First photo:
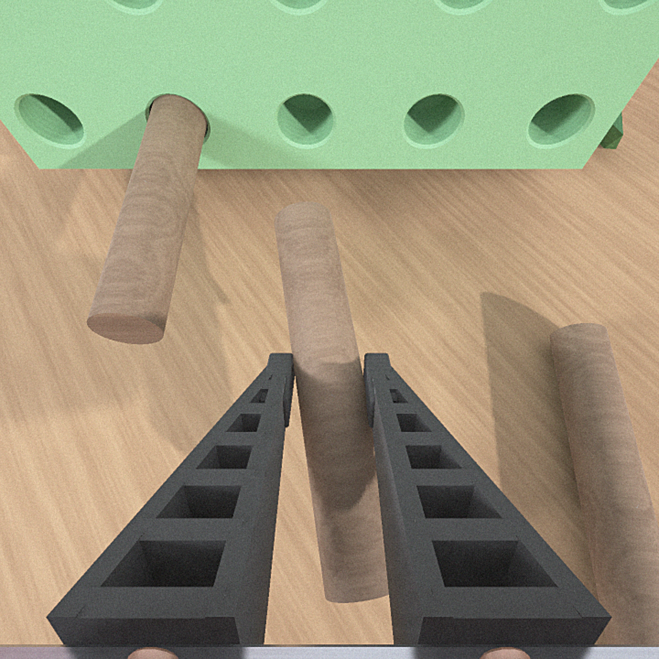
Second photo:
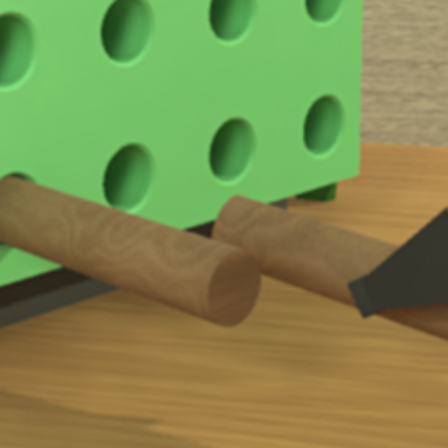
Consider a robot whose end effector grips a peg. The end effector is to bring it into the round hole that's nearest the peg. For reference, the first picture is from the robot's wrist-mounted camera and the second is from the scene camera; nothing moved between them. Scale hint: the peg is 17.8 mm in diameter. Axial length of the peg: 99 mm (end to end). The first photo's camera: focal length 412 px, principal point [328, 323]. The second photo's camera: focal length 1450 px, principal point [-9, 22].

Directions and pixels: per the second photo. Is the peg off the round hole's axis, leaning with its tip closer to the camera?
Yes
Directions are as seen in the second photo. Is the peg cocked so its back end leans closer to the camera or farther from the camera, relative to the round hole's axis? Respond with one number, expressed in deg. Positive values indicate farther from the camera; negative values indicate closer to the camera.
11
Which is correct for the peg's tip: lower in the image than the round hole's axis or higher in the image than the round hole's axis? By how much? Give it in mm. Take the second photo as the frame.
Lower, 4.7 mm
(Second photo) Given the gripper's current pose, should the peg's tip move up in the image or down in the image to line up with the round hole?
Up
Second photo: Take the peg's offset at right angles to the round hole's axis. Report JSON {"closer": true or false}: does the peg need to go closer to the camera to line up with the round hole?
{"closer": true}
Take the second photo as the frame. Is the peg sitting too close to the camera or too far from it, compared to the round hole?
Too far
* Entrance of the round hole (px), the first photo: [305, 123]
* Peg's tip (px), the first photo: [303, 220]
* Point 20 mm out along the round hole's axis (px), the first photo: [303, 165]
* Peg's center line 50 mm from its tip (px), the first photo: [329, 377]
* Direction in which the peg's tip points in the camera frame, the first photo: [-0.16, -0.92, 0.36]
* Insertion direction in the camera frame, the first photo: [0.00, -0.89, 0.46]
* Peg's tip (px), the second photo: [230, 227]
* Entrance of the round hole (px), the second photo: [129, 179]
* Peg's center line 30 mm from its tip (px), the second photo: [332, 261]
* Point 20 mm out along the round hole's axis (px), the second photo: [180, 194]
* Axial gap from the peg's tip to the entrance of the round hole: 38.2 mm
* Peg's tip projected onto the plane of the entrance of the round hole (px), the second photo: [129, 196]
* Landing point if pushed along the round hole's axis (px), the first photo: [306, 136]
